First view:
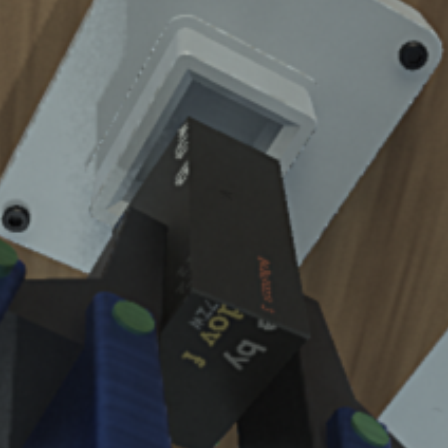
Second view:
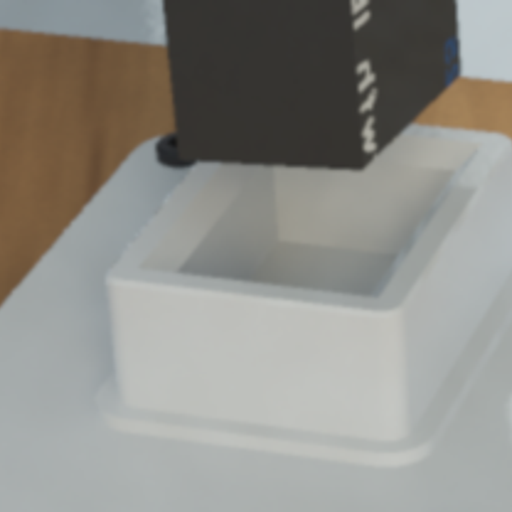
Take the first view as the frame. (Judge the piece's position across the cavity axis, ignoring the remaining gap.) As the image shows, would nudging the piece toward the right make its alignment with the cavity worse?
No
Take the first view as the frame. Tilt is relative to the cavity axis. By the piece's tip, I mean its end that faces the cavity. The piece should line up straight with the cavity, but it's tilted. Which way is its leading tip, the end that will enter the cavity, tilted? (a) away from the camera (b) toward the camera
b
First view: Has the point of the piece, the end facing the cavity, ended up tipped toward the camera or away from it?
Toward the camera
